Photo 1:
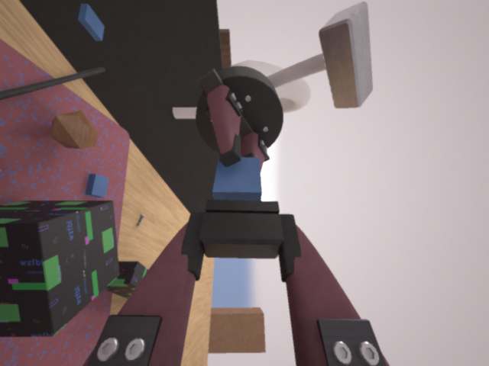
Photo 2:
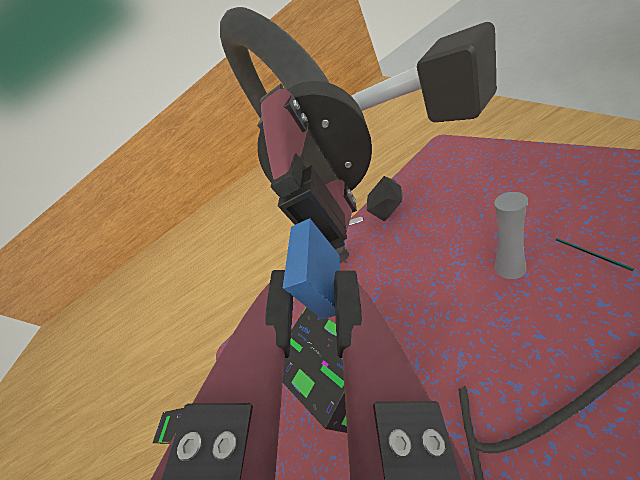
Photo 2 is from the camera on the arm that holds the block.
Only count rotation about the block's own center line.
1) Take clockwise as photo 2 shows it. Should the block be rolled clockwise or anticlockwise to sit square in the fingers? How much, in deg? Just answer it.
Clockwise, 31°
